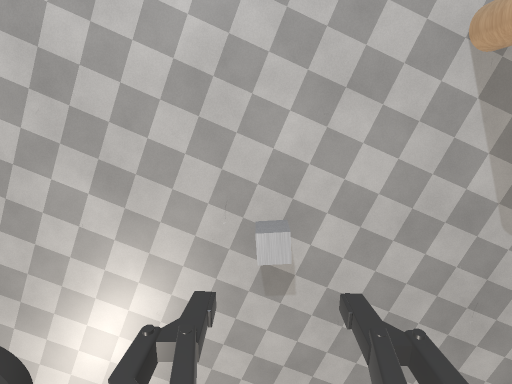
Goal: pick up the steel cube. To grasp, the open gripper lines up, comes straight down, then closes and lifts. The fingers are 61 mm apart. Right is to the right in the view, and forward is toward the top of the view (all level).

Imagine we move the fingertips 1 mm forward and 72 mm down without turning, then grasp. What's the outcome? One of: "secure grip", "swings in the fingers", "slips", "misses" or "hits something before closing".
secure grip
